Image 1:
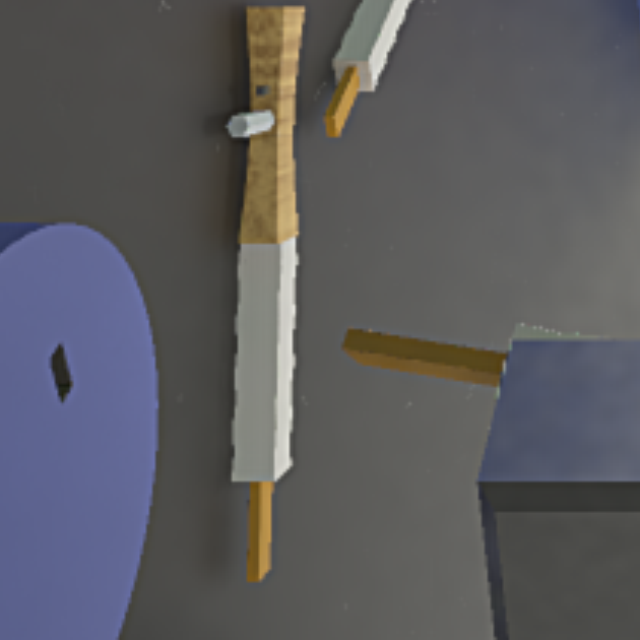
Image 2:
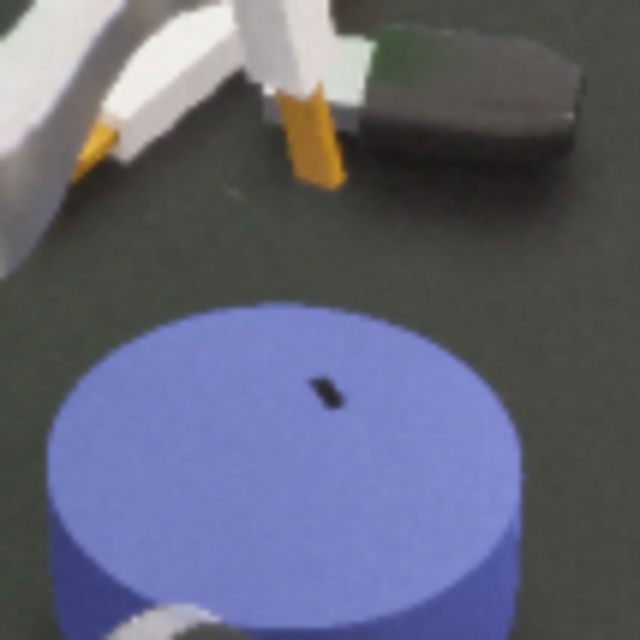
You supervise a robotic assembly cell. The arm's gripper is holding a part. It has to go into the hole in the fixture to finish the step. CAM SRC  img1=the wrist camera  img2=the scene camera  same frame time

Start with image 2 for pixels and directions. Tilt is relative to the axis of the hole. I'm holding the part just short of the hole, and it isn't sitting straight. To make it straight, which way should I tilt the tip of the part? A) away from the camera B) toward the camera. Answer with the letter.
B
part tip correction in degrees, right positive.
-10
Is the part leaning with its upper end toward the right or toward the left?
Its upper end is leaning toward the left.
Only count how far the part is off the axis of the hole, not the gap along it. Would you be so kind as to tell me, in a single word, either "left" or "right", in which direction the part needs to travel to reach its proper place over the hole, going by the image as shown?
right
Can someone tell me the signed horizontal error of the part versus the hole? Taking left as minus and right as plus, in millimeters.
-1.0 mm
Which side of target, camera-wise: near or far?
Far.
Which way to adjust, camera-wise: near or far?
Near.
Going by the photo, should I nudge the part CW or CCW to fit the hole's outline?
Nudge it 30° CW.
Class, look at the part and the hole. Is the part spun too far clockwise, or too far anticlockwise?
anticlockwise
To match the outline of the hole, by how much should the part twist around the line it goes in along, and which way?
Clockwise, 30°.
